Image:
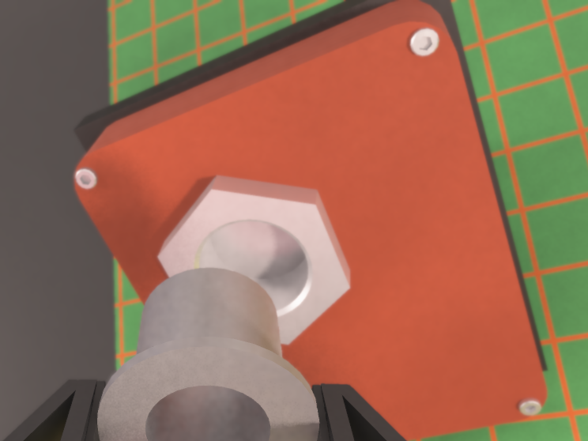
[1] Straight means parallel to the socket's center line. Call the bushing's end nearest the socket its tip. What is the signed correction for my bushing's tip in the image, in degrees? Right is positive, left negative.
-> 9°
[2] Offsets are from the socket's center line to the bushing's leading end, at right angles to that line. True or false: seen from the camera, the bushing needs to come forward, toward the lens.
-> False
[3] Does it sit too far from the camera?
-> No.
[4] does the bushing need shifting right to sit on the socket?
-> yes
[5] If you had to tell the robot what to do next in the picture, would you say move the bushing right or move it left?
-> I'd say move it right.
